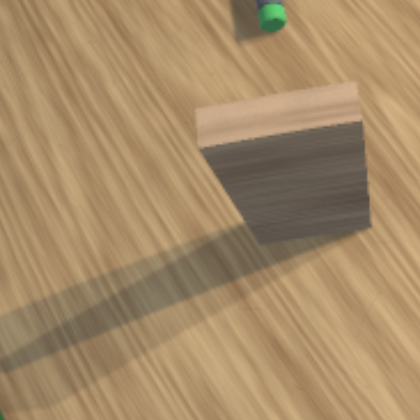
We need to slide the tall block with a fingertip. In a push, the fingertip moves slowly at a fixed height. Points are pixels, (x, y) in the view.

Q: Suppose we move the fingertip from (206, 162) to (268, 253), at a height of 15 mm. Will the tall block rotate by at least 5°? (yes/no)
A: yes
